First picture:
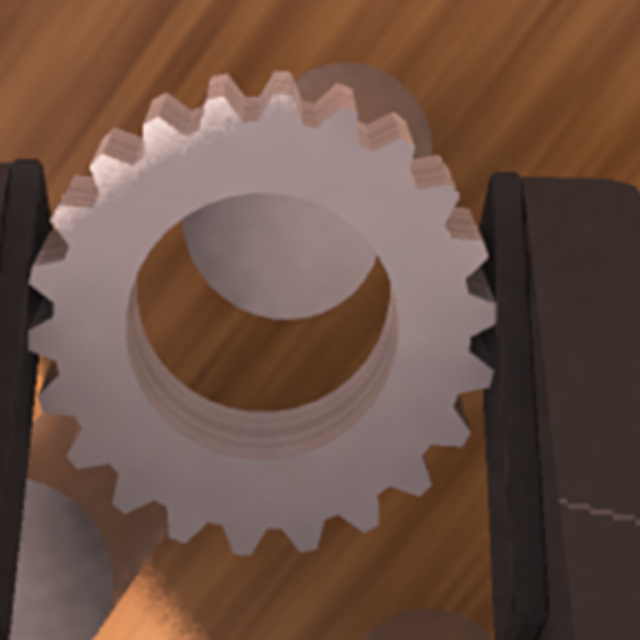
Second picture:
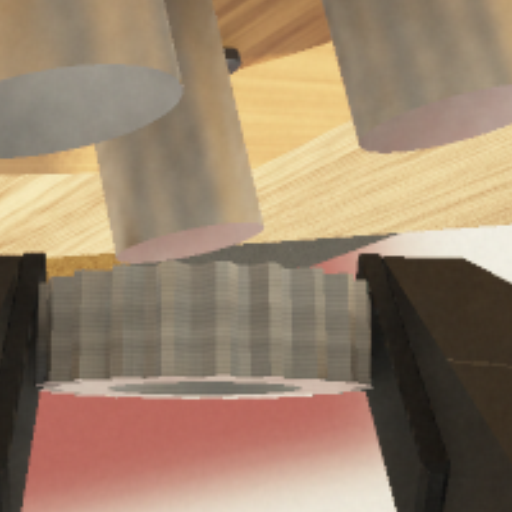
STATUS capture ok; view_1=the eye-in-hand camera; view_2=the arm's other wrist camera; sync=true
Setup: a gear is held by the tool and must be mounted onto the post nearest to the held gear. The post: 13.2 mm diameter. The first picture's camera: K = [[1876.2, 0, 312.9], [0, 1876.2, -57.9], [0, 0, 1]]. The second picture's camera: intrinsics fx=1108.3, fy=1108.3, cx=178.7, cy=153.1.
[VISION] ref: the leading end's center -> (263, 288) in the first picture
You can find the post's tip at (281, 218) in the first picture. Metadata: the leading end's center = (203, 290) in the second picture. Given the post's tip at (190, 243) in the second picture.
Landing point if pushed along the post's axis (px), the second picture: (192, 236)
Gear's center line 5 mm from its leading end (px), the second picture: (204, 351)

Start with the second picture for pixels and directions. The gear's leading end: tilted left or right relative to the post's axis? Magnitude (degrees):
Right, 12°

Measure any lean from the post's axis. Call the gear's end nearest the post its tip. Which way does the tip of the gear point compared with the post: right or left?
Right
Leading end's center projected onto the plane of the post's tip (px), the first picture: (278, 270)

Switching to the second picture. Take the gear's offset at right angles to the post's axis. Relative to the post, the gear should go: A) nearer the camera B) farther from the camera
B

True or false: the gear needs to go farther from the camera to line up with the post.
True

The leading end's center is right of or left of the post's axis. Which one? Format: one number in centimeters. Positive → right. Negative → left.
0.03
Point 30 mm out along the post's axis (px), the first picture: (155, 354)
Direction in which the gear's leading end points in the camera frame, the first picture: [-0.02, -0.09, 1.00]

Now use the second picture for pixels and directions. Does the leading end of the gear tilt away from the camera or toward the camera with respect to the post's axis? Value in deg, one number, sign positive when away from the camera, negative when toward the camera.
1

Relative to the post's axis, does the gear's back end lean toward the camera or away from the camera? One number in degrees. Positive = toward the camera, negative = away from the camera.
1
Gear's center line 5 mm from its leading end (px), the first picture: (262, 312)

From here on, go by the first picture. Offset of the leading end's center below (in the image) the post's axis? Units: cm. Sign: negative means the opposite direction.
0.34

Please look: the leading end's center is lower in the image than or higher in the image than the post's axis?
Lower

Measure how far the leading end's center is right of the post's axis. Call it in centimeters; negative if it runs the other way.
-0.02

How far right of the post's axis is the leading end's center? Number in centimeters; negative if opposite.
-0.02
